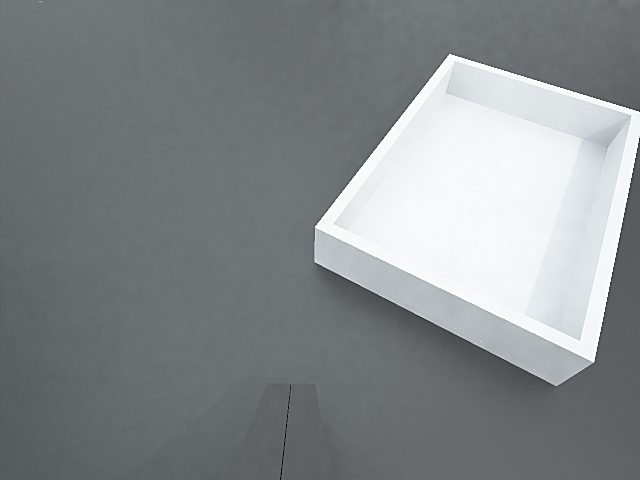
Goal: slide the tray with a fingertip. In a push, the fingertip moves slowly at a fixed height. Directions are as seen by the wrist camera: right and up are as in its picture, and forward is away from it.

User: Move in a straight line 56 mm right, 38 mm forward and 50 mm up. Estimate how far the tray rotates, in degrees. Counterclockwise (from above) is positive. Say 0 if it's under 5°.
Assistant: 0
